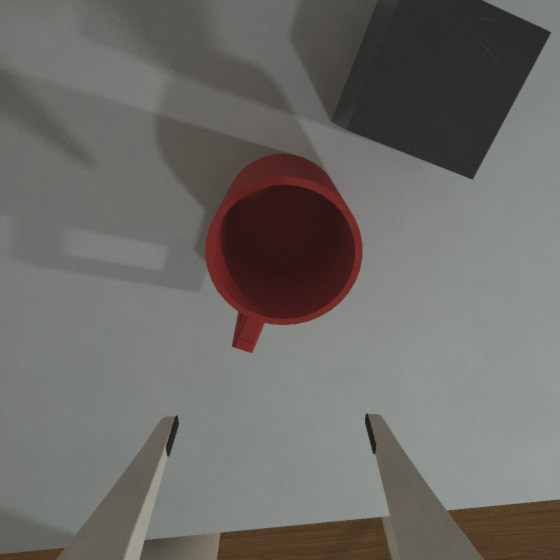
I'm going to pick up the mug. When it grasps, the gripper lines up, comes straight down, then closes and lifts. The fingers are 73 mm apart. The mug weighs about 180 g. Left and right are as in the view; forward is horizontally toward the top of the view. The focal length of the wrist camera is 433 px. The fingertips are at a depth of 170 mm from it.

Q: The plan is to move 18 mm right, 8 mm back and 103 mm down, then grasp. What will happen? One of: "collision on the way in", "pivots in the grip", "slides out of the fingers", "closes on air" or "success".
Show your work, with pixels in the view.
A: Open fingertips: (244, 314) and (362, 312)
Their height above the table: 31 mm
Way in: a finger hits the mug at (239, 347).
Answer: collision on the way in
